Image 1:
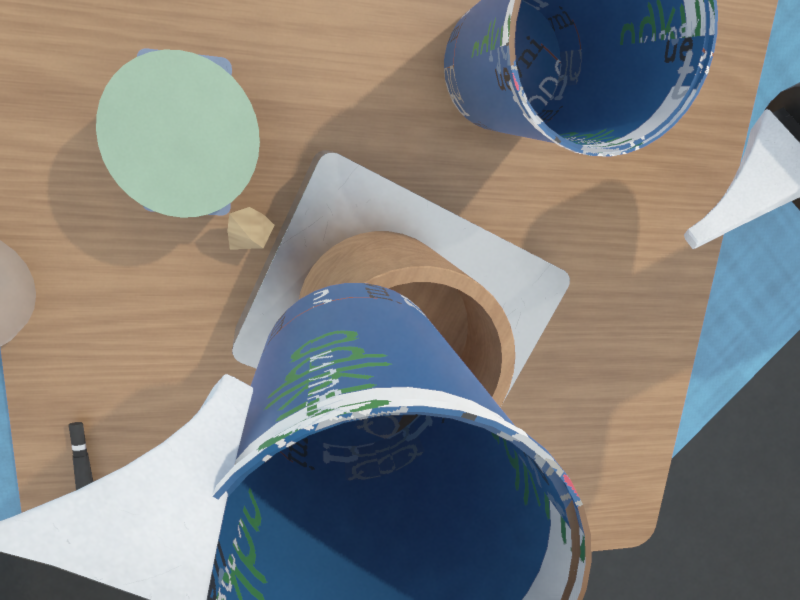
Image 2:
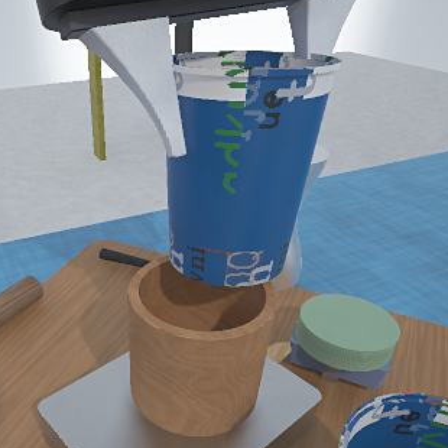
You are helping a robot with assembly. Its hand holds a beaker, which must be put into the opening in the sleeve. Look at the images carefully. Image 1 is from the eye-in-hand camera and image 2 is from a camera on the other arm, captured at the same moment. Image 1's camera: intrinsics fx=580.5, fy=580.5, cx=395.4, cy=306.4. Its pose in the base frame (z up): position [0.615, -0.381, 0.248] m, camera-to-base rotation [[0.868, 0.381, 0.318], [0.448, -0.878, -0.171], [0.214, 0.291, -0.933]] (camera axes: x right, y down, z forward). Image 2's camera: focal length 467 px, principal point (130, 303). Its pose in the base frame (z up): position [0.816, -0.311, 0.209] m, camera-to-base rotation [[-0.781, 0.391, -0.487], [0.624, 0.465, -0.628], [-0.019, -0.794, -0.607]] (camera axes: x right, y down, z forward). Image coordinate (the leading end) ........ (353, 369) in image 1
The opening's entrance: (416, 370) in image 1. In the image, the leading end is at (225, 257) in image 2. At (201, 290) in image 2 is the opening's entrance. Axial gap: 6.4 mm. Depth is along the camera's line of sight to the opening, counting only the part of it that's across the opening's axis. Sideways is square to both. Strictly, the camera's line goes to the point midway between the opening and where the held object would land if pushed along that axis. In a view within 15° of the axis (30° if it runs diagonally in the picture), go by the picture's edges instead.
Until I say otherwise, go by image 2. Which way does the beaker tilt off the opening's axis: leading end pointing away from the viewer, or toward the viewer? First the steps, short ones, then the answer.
Leading end at (225, 257)
50 mm back along its center line: (237, 150)
If it were straight, that would be at (238, 153)
The difference has a component of 3.2 px away from the viewer
At about 0.84 px/mm, that's 3.2 / 0.84 = 3.8 mm
Its tail end leans asin(3.8 / 50) = 4° that way, so its leading end points toward the viewer
So: toward
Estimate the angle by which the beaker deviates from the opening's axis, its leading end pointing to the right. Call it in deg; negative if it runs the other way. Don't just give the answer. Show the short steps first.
Leading end at (225, 257)
50 mm back along its center line: (237, 150)
If it were straight, that would be at (238, 153)
The difference has a component of 1.4 px to the left
At about 2.49 px/mm, that's 1.4 / 2.49 = 0.6 mm
Its tail end leans asin(0.6 / 50) = 1° that way, so its leading end points to the right
So: 1
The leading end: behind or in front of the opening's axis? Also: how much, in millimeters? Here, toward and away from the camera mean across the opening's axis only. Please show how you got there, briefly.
Image 2: leading end at (225, 257), opening at (201, 290)
Image 1: leading end at (353, 369), opening at (416, 370)
Let g be the gap along the axis, d the offset away from image 2's camera, and s the offset to the right in image 2
s ≈ 9.4 mm
In image 2 it looks 16.1 mm out along the axis: 0.81 g + 0.58 d - 0.02 s = 16.1
In image 1 it looks -15.5 mm across the axis (right is positive): -0.95 d + 0.3 s = -15.5
Solving: g = 6.3 mm, d = 19.3 mm
So: behind, 19.3 mm
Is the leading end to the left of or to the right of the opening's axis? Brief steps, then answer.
Leading end at (225, 257), opening at (201, 290)
Gap along the axis ≈ 6.4 mm
Pushed straight in, it lands at (224, 269)
Its miss has a component of 20.5 px to the right
Scale that way ≈ 2.18 px/mm
Offset = 20.5 / 2.18 = 9.4 mm
So: right
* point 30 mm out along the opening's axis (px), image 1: (444, 414)
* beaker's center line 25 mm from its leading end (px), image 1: (360, 410)
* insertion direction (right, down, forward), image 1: [-0.21, -0.29, 0.93]
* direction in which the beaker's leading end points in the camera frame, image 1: [-0.14, -0.32, 0.94]
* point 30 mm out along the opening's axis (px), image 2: (206, 231)
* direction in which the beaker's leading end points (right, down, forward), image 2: [0.02, 0.84, 0.54]
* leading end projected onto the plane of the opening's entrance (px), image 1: (350, 360)
